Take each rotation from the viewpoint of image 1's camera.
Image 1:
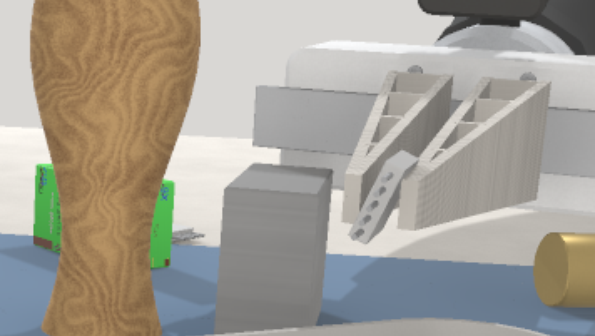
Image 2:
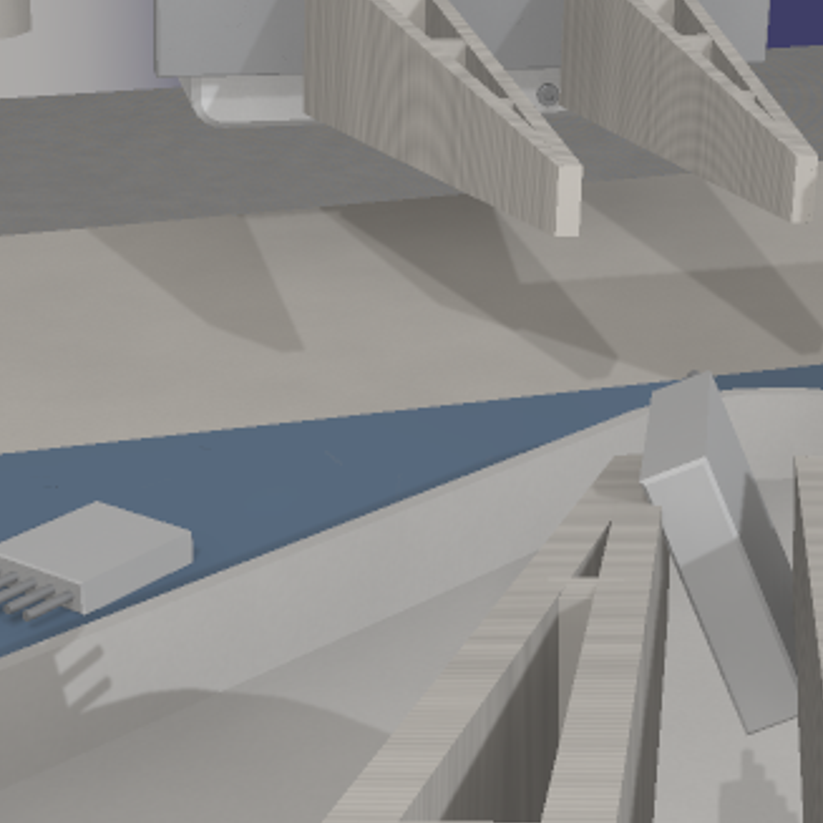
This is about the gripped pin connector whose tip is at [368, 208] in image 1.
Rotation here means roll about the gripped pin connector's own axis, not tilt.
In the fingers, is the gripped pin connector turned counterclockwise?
No
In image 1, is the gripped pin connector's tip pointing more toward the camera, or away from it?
Toward
